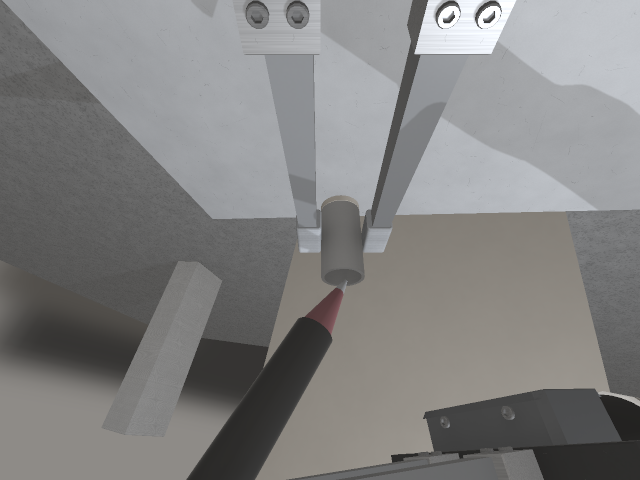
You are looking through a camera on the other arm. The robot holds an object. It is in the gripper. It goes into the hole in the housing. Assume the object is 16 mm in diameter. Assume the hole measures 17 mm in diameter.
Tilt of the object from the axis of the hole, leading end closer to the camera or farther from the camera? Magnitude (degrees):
19 degrees farther

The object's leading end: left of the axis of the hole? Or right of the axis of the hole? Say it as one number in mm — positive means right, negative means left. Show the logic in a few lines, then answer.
Leading end at (345, 280), hole at (342, 277)
Gap along the axis ≈ 2.2 mm
Pushed straight in, it lands at (345, 276)
Its miss has a component of 2.7 px right
Scale that way ≈ 2.2 px/mm
Offset = 2.7 / 2.2 = 1.2 mm
Answer: 1.2

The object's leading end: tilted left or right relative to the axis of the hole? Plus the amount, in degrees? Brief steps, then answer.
Leading end at (345, 280)
50 mm back along its center line: (285, 376)
If it were straight, that would be at (351, 405)
The difference has a component of 62.3 px left
At about 2.8 px/mm, that's 62.3 / 2.8 = 22.2 mm
Its back end leans asin(22.2 / 50) = 26° that way, so its leading end points right
Answer: 26 degrees right
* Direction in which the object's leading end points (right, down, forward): [0.47, -0.58, 0.67]
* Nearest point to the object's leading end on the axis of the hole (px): (343, 281)
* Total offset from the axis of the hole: 1.6 mm
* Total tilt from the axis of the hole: 32 degrees
